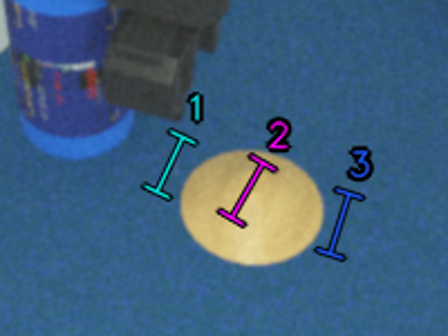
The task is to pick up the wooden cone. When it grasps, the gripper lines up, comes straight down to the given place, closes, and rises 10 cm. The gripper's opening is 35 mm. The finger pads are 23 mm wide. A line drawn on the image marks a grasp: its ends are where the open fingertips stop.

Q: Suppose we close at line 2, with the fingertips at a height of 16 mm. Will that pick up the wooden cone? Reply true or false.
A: false
